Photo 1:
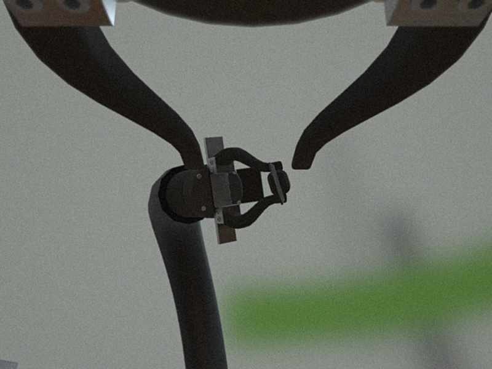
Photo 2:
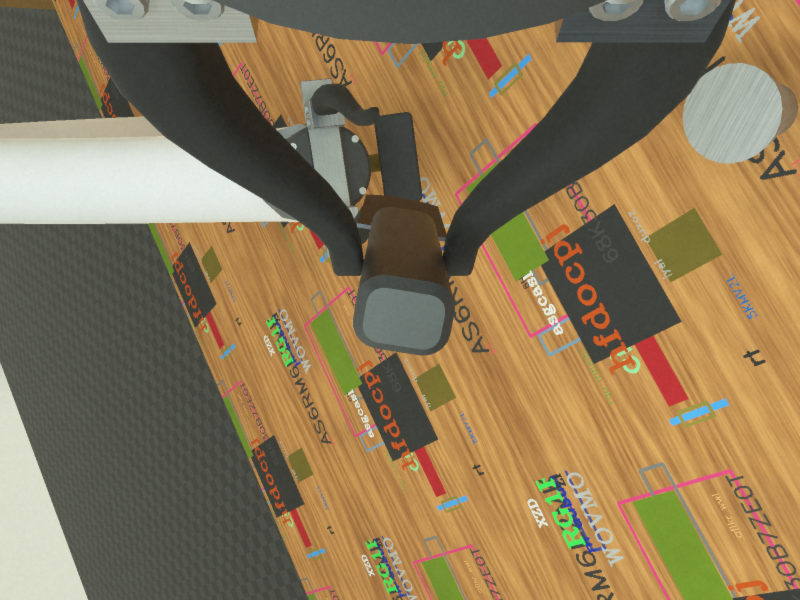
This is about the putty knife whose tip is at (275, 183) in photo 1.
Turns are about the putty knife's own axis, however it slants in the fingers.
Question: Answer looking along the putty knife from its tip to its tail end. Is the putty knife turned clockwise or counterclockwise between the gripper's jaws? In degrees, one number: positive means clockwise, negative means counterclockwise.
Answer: -10
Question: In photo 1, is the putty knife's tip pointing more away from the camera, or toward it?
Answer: toward
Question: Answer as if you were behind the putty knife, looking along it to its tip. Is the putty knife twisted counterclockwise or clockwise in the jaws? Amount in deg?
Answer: clockwise, 10°
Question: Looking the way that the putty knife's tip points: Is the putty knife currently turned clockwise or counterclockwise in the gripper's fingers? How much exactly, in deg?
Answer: clockwise, 10°
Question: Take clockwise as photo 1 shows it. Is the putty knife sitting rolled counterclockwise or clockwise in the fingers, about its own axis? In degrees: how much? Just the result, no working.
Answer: counterclockwise, 10°
